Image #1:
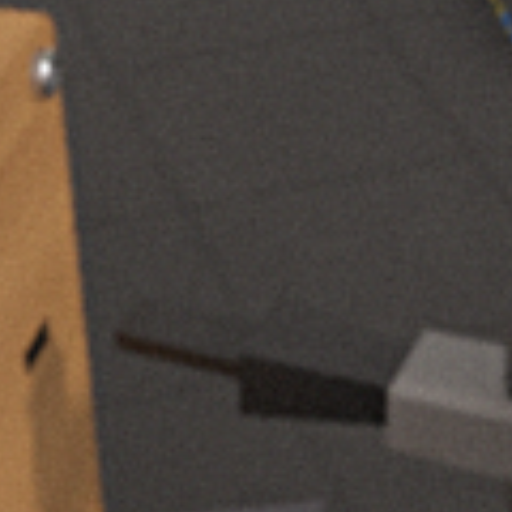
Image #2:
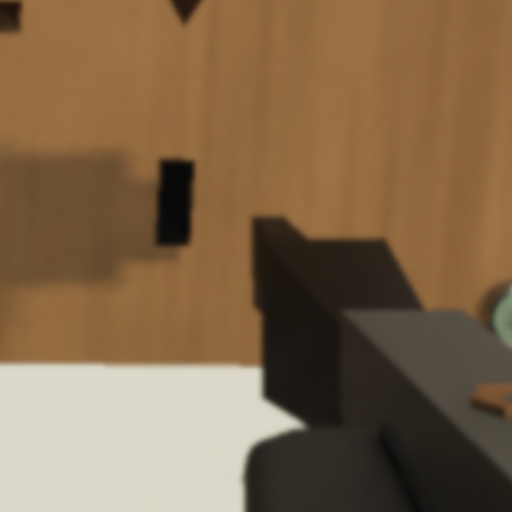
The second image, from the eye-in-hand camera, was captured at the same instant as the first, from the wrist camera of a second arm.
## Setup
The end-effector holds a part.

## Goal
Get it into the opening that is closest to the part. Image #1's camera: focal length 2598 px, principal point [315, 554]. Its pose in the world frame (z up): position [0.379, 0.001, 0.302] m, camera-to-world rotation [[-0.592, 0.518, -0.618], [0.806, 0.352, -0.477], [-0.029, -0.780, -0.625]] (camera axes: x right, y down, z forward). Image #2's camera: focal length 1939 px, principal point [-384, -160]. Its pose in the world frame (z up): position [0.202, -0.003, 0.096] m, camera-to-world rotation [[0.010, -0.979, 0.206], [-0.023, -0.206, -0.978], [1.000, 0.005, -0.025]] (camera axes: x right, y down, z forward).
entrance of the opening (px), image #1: [36, 346]
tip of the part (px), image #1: [127, 322]
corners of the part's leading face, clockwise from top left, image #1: [140, 295], [141, 313], [115, 349], [113, 331]
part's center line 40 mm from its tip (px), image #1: [472, 404]
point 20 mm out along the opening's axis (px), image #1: [207, 367]
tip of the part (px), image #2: [266, 259]
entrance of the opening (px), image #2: [175, 203]
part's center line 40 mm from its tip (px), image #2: [443, 446]
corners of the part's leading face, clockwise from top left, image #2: [250, 214], [282, 214], [282, 303], [251, 303]
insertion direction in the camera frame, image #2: [0.03, -0.17, 0.98]
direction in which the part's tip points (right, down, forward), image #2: [0.07, -0.06, 1.00]
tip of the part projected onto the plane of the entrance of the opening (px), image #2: [227, 209]
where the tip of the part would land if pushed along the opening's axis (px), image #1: [33, 310]
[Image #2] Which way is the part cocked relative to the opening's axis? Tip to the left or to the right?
right
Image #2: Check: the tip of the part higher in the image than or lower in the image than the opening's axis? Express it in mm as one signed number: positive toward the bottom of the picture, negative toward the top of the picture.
0.5
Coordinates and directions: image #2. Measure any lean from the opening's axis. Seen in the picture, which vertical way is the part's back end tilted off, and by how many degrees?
Up, 7°
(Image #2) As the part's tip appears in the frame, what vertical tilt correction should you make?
Tip tilted up
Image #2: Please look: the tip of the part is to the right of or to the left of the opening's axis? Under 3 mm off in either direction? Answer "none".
right
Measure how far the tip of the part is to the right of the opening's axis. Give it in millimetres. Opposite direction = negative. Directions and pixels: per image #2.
4.4
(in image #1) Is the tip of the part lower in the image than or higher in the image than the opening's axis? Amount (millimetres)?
higher, 3.9 mm
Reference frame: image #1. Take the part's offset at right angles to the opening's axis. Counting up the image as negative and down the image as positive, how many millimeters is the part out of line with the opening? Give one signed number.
-3.9 mm
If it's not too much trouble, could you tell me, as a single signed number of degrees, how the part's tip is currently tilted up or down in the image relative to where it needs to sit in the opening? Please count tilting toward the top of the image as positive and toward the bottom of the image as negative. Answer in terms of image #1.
+6°
